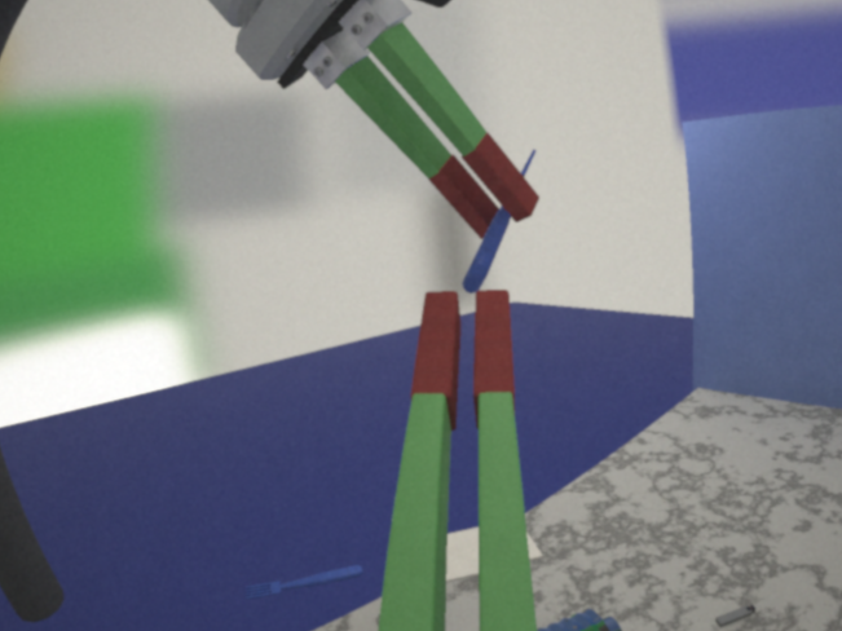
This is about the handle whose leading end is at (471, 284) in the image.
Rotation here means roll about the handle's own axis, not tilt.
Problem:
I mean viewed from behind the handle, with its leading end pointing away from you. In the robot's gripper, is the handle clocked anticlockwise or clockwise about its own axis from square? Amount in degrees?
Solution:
Clockwise, 29 degrees

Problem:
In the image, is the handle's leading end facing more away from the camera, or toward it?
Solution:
Toward
